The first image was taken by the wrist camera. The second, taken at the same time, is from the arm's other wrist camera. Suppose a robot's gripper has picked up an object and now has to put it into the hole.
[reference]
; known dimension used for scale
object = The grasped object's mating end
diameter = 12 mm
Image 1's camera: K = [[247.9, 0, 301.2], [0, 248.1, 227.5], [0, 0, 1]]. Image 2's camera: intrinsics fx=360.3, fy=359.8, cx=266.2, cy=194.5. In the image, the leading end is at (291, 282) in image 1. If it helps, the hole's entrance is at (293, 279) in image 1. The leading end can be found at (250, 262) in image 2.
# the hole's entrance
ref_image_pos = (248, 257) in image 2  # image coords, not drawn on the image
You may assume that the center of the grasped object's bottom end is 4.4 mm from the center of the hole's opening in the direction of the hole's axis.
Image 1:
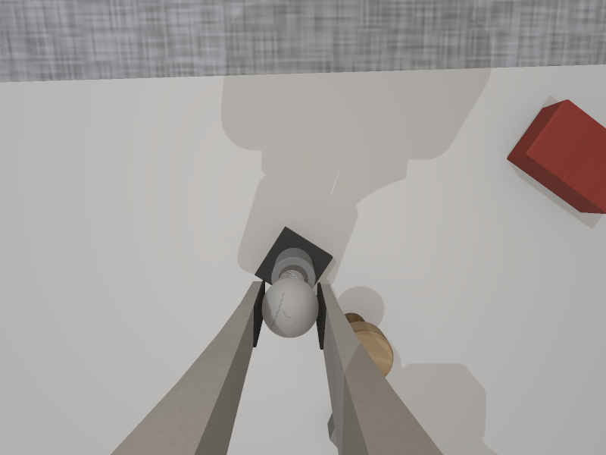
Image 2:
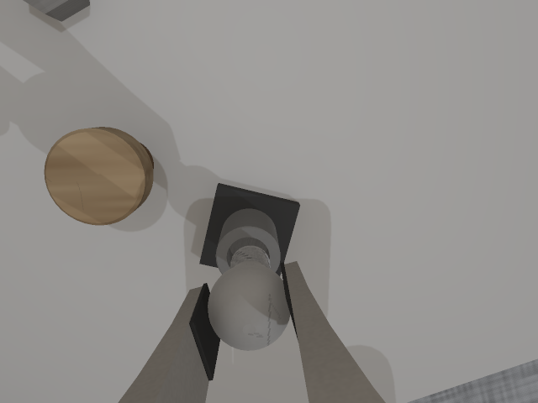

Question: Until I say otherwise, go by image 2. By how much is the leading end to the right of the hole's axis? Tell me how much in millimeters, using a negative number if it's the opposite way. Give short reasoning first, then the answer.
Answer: Leading end at (250, 262), hole at (248, 257)
Gap along the axis ≈ 4.4 mm
Pushed straight in, it lands at (250, 257)
Its miss has a component of 2.3 px right
Scale that way ≈ 3.17 px/mm
Offset = 2.3 / 3.17 = 0.7 mm
=> +0.7

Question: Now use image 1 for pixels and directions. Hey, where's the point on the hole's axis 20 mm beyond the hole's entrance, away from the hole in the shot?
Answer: (292, 296)

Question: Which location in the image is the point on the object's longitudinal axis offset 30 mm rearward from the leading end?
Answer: (289, 314)

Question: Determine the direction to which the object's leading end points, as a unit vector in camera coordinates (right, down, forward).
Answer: [-0.02, -0.13, 0.99]

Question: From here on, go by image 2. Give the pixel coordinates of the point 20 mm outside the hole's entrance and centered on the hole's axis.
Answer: (247, 288)

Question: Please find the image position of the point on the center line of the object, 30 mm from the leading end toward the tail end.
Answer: (249, 318)

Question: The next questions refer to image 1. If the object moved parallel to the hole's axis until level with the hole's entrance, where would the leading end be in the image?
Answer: (291, 278)
